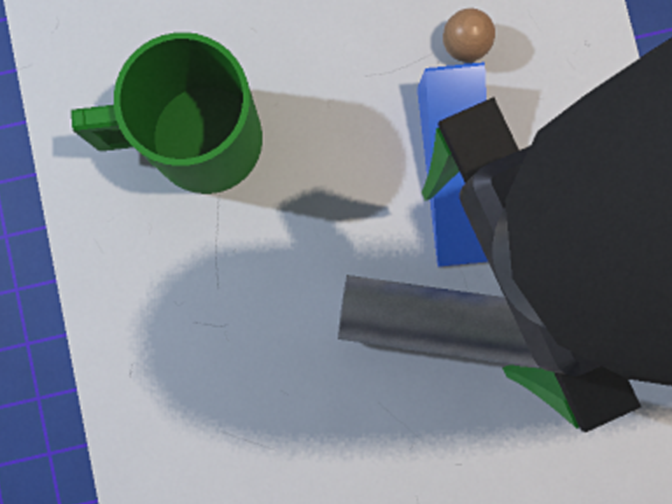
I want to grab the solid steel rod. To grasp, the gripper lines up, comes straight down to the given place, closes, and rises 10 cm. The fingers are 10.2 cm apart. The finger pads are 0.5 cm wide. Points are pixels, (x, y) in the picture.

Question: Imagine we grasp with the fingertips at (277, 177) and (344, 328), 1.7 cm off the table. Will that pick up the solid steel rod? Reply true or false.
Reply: false
